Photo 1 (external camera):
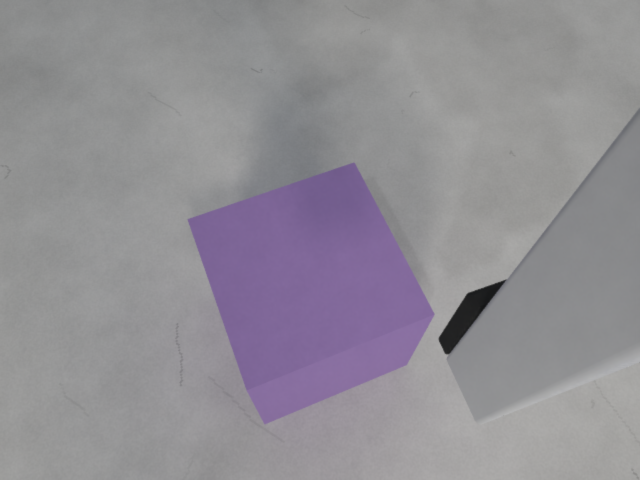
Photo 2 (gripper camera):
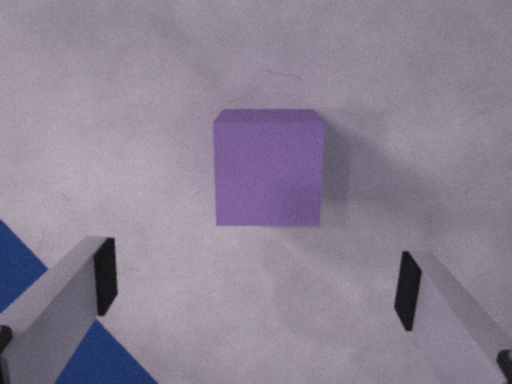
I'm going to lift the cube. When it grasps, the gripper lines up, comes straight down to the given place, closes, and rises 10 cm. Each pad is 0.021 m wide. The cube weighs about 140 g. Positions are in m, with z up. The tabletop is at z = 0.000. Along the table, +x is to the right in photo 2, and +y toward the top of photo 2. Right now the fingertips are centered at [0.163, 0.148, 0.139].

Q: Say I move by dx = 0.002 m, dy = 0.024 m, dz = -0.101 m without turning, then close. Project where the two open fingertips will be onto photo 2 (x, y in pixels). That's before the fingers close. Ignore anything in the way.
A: [176, 139] and [352, 146]

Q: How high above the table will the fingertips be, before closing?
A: 0.038 m

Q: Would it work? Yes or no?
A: Yes

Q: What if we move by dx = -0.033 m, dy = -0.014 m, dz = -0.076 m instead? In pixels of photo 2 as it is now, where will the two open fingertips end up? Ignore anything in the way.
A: [101, 222] and [286, 231]

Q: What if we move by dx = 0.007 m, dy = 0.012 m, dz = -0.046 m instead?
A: [165, 191] and [387, 202]

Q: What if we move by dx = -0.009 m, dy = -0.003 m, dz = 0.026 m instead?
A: [57, 316] and [391, 332]

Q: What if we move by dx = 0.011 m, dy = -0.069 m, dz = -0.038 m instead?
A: [180, 364] and [384, 374]
